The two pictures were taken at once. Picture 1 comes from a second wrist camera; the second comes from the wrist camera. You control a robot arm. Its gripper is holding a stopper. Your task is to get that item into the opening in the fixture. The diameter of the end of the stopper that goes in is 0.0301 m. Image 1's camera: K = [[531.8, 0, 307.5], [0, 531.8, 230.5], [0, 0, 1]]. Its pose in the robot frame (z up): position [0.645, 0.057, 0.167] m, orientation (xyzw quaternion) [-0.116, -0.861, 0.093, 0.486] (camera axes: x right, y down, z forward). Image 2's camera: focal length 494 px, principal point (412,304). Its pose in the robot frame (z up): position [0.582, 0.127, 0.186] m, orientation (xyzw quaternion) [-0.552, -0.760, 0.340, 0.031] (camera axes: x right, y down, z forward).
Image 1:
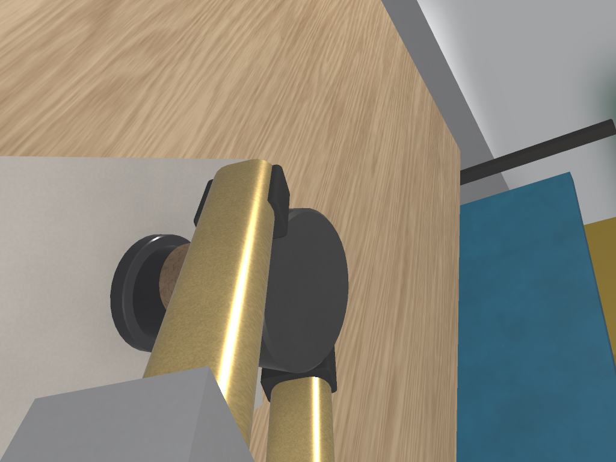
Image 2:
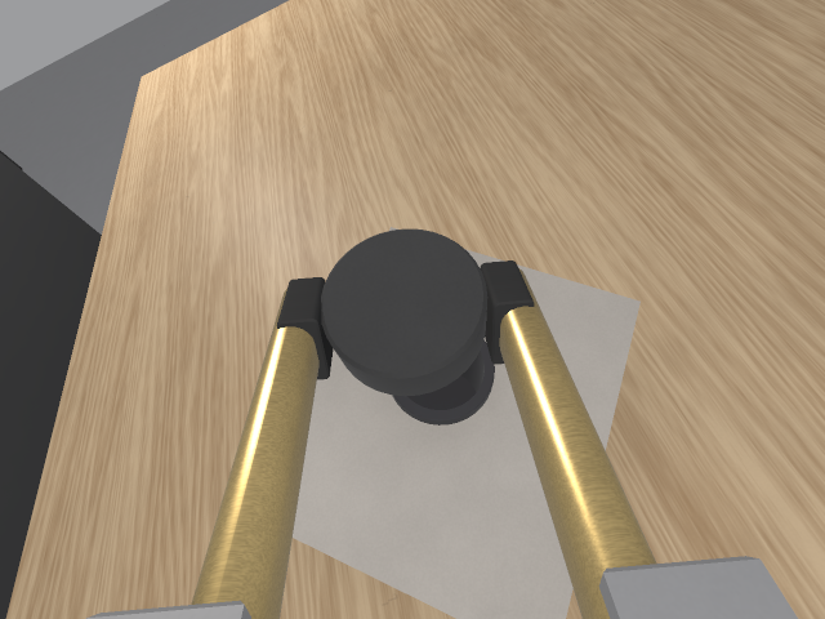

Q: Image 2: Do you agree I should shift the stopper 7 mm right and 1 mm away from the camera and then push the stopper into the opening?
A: No. Tilt the stopper's rear end 2 deg right, pivoting on its leading end. Then make that move, and push it straight in.

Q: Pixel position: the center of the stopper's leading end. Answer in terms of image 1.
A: (189,282)

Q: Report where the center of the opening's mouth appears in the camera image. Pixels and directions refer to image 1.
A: (170,293)

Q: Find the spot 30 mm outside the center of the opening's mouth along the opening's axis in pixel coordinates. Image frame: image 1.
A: (245,300)

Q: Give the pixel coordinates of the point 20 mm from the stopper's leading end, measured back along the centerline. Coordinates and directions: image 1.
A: (240,285)

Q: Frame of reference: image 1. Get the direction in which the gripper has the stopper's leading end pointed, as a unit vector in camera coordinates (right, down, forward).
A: [-0.84, 0.01, 0.54]

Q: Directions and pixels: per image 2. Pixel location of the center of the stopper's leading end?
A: (419,358)

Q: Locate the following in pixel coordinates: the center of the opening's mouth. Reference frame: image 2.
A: (439,366)

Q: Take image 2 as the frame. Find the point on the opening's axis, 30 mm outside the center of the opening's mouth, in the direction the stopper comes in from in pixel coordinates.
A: (437,328)

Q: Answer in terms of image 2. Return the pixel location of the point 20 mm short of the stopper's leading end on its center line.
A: (412,334)

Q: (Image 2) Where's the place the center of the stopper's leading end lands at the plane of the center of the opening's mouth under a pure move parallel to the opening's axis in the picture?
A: (421,372)

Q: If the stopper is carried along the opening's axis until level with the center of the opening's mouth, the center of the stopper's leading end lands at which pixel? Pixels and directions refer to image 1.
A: (159,279)
